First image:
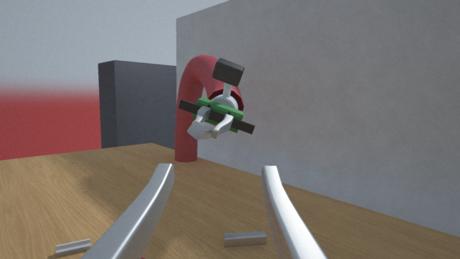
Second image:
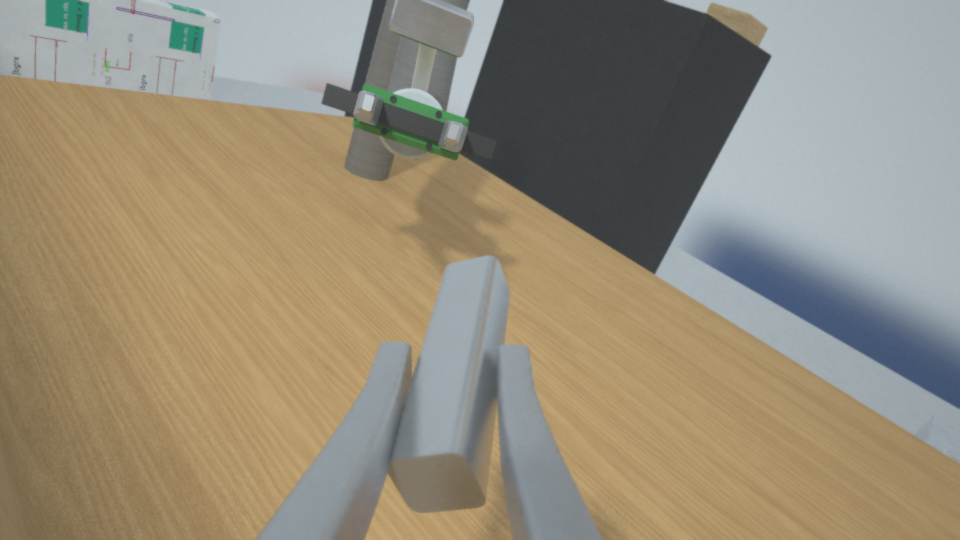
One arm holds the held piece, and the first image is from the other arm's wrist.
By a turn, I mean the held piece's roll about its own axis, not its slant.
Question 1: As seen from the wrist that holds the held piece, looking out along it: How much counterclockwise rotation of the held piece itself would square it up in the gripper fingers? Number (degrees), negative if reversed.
-19

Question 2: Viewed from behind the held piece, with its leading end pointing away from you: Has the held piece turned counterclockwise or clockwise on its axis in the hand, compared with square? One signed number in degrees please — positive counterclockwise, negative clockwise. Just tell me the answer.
19

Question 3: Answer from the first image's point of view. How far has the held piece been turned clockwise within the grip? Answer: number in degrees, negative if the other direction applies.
19
